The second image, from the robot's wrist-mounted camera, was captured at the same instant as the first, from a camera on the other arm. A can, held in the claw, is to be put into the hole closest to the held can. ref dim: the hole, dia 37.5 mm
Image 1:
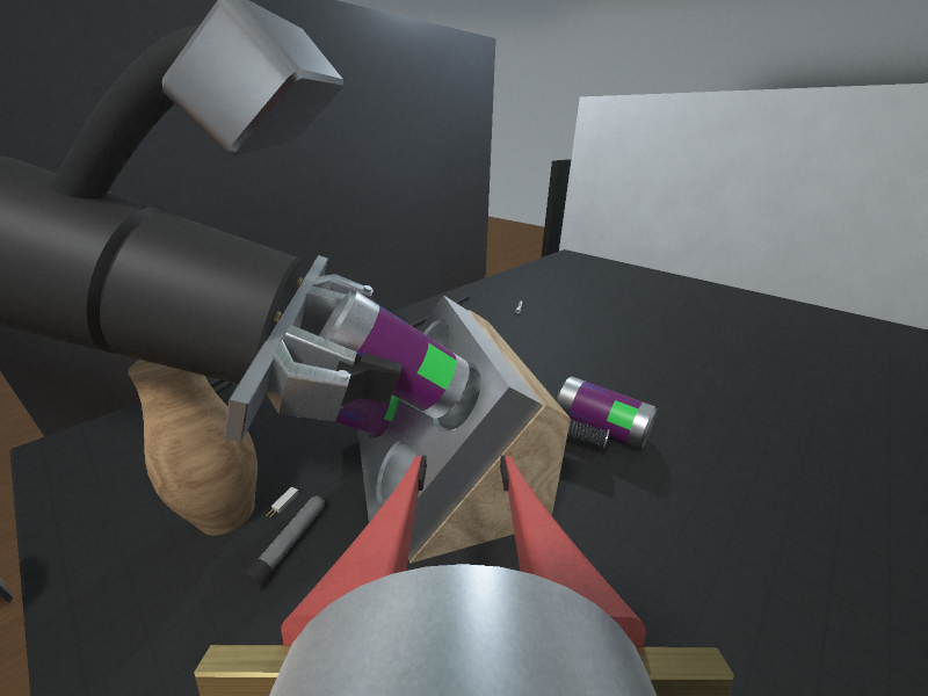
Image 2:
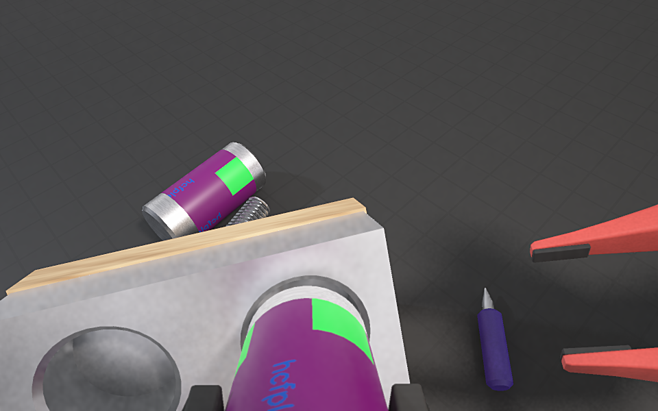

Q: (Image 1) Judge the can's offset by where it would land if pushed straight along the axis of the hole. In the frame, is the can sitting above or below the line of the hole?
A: Above
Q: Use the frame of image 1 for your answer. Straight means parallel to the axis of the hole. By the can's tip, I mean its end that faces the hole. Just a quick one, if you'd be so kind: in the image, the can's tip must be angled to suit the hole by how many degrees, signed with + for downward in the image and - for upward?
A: -4°
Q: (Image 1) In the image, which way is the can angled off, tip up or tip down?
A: Tip down
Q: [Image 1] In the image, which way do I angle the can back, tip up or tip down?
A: Tip up
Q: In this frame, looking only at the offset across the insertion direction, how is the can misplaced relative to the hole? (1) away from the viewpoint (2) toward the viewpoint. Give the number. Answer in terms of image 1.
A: 2
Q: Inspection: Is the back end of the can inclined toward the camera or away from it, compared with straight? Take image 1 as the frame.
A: The back end is inclined 6° away from the camera.
